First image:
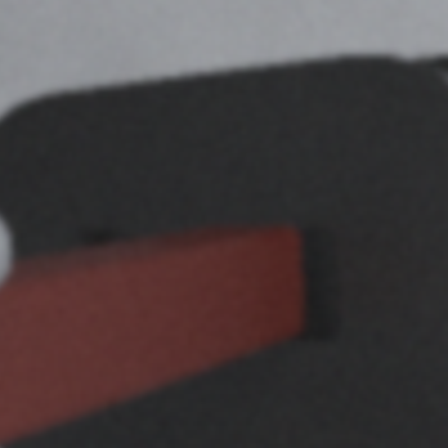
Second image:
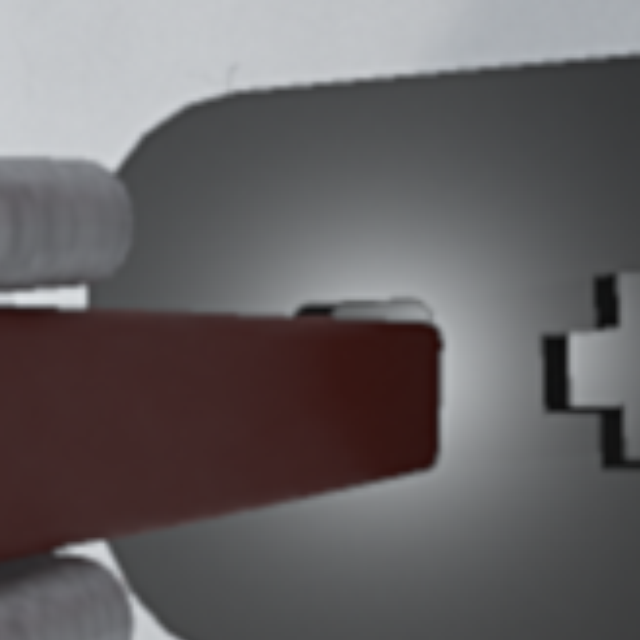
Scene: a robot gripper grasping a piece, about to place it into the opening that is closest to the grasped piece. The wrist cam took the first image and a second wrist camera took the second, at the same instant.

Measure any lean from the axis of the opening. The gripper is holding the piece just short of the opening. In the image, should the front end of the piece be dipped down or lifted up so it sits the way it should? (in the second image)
up
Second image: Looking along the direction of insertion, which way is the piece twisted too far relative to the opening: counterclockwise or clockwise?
clockwise
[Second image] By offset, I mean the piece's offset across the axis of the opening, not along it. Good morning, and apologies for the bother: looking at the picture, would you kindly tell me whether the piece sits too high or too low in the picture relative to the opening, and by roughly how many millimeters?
Too low, by 1.2 mm
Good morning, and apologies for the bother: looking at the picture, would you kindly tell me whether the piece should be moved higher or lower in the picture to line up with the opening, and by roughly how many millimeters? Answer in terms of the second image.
Higher, by 1.2 mm
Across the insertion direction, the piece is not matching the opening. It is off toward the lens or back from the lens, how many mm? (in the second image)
Toward the lens, 1.8 mm.
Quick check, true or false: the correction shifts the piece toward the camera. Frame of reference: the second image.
False
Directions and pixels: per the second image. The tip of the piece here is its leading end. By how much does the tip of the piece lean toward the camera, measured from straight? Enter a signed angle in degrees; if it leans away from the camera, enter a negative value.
-4°
